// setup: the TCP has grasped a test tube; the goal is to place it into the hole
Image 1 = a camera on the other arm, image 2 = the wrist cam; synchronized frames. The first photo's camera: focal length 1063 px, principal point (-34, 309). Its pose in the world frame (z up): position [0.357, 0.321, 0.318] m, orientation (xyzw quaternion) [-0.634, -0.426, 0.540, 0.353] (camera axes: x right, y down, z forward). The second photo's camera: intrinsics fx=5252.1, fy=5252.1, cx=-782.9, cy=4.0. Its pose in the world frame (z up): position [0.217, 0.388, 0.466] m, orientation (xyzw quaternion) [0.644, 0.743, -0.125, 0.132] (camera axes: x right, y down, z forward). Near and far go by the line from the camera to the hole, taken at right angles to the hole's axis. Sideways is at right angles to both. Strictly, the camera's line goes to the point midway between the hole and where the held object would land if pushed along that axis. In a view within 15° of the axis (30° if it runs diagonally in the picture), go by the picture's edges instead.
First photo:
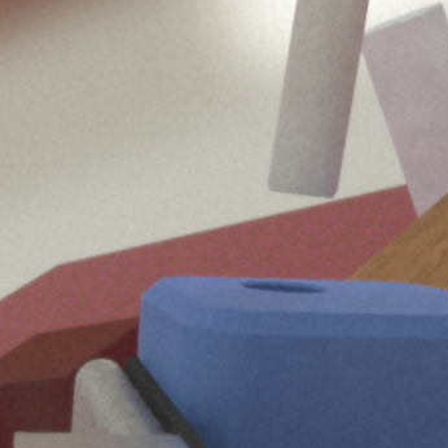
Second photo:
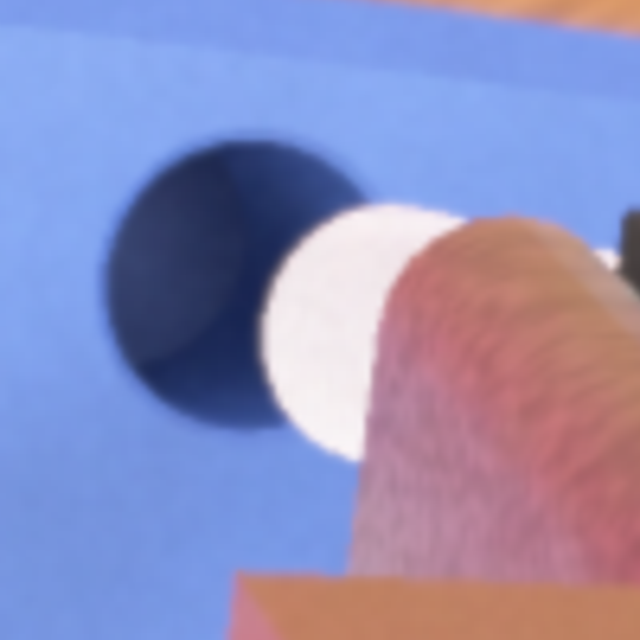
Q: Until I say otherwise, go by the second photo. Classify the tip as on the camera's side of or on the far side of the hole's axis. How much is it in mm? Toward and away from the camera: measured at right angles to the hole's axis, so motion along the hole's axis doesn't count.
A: 1.2 mm to the far side
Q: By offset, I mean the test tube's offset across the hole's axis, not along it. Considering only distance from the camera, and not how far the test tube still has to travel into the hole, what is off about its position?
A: It is too far from the camera
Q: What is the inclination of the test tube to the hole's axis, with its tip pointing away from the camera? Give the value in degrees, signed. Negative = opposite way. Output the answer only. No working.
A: -5
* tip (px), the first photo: (300, 194)
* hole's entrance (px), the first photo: (283, 286)
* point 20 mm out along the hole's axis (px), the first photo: (296, 124)
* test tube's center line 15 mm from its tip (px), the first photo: (321, 71)
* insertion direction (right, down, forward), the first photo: [-0.03, 0.99, 0.16]
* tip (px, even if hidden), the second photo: (377, 331)
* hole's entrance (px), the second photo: (252, 286)
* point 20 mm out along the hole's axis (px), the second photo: (417, 348)
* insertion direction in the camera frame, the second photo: [-0.06, -0.04, 1.00]
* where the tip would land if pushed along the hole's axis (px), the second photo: (285, 296)
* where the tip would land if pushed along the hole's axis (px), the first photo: (293, 287)
